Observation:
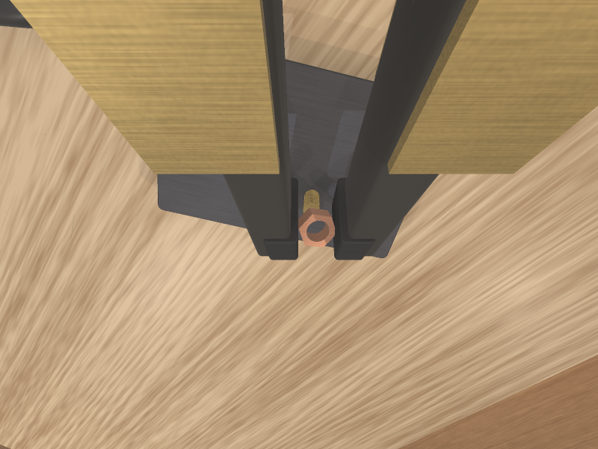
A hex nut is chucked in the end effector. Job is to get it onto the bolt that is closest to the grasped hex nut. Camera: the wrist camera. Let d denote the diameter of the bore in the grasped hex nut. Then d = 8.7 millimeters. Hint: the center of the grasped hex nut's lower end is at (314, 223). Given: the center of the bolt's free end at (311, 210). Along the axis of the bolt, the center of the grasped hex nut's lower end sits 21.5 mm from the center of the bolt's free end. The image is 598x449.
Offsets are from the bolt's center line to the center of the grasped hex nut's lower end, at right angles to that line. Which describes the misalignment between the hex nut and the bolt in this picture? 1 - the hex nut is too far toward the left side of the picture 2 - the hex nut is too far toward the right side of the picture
2
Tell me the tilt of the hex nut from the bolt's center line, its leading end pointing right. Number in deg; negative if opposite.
-12
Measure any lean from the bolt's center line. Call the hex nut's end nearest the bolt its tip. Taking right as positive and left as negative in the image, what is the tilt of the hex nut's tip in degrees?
-12°
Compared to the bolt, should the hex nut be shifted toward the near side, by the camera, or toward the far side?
Toward the far side, 4.4 mm.
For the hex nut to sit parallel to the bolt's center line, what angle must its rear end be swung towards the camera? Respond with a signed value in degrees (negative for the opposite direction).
-2
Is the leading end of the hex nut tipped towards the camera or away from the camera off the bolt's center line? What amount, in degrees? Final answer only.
2° away
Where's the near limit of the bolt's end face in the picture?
(311, 203)
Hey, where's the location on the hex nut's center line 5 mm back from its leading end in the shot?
(317, 229)
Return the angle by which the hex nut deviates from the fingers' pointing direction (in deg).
49
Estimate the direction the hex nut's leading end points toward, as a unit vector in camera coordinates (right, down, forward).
[-0.14, -0.42, 0.89]
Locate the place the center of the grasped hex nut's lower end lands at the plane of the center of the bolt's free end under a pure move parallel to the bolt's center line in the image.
(315, 202)
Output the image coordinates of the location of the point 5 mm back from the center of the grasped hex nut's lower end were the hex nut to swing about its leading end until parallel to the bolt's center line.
(314, 229)
